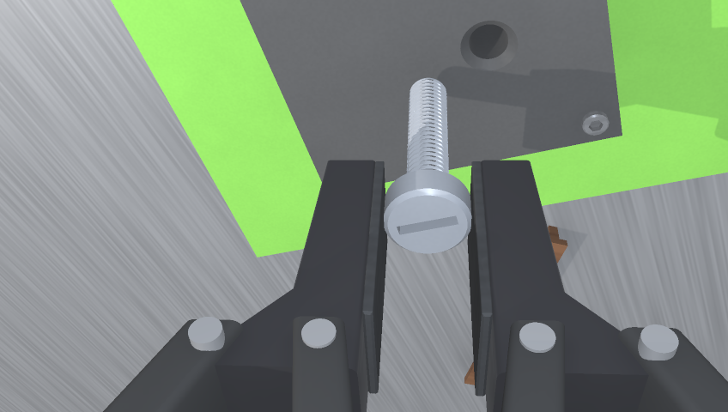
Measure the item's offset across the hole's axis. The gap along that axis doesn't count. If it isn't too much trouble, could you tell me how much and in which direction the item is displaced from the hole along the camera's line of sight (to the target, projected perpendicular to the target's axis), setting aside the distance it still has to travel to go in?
6.6 mm away from the camera
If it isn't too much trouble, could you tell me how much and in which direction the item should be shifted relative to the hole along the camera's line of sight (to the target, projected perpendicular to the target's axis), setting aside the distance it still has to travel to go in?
6.6 mm toward the camera
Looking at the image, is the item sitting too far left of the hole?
Yes
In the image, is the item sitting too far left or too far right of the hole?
Left
